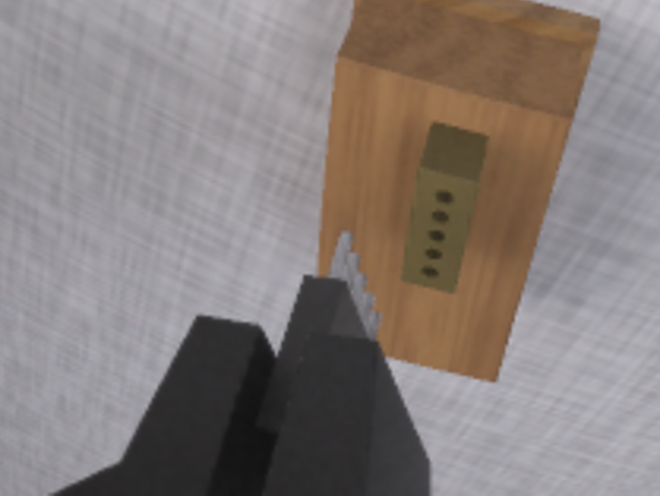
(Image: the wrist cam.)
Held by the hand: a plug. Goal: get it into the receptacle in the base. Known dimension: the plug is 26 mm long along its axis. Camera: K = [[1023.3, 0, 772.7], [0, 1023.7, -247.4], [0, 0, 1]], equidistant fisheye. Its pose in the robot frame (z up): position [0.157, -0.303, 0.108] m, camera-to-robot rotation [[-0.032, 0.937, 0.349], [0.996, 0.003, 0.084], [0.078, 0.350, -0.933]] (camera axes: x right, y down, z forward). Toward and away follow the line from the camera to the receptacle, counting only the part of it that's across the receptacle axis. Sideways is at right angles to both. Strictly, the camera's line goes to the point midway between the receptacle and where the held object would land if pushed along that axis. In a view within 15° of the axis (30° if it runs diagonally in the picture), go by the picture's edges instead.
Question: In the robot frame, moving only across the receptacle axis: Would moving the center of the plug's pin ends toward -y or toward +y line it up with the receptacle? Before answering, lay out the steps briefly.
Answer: Move to the right ≈ 6.9 mm, along [0.35, 0.94, 0.00]
Move further from the camera ≈ -0.5 mm, along [0.94, -0.35, 0.00]
y: 6.9 × 0.94 + -0.5 × -0.35 = 6.7 mm
Answer: +y
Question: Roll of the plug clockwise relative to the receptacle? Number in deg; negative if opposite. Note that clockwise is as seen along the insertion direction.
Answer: -17
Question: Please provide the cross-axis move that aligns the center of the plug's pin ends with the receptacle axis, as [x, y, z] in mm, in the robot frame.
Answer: [1.9, 6.7, 0.0]
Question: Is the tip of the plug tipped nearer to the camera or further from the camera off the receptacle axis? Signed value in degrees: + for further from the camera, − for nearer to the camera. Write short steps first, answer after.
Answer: Tip at (362, 276)
10 mm back along its center line: (342, 348)
If it were straight, that would be at (342, 347)
The difference has a component of 1.9 px further from the camera
At about 5.03 px/mm, that's 1.9 / 5.03 = 0.4 mm
Its tail end leans asin(0.4 / 10) = 2° that way, so its tip points nearer to the camera
Answer: -2
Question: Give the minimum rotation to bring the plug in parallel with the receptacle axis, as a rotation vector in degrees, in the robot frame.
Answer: [-1, -2, 0]
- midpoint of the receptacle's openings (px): (436, 237)
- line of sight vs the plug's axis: 55 degrees
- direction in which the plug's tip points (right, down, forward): [-0.07, -0.38, 0.92]
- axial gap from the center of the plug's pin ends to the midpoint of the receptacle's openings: 8.6 mm
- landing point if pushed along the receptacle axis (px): (378, 222)
